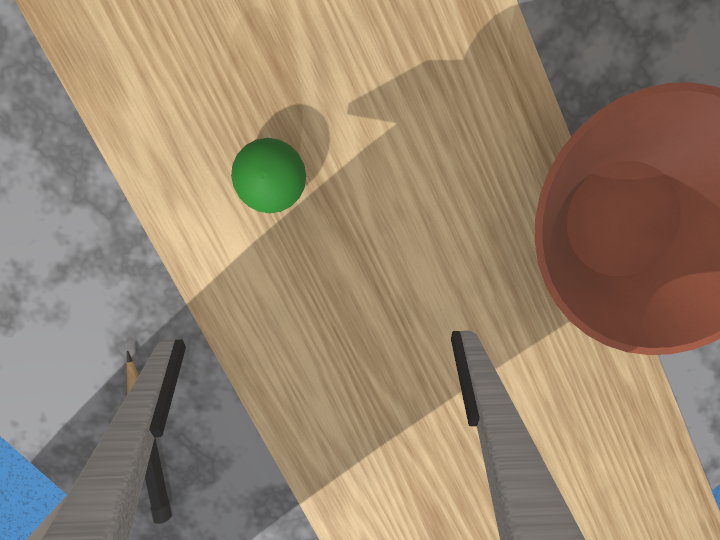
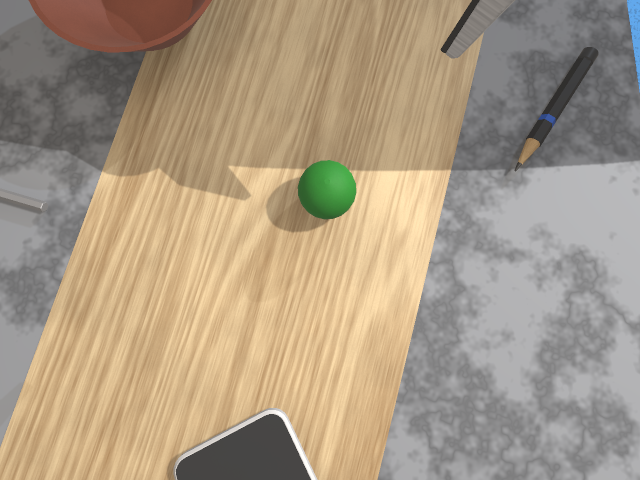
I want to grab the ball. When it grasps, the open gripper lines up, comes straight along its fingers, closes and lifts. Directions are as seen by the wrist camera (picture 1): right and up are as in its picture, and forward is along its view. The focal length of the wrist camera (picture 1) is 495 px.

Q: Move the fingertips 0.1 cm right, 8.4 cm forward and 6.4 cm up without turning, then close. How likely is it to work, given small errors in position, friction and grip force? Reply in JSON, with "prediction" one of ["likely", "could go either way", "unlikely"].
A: {"prediction": "unlikely"}

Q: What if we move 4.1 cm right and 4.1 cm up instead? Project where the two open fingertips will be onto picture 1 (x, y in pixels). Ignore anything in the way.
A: [315, 211] and [580, 204]

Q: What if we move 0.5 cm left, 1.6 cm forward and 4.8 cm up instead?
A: [186, 195] and [428, 189]

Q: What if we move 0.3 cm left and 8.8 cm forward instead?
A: [241, 316] and [411, 311]

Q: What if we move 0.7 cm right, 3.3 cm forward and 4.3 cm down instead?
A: [234, 443] and [453, 435]

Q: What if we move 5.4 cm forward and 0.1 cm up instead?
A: [230, 321] and [427, 316]

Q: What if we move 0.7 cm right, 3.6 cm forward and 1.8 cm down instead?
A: [236, 375] and [452, 368]

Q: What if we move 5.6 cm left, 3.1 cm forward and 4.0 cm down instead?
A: [64, 438] and [288, 430]
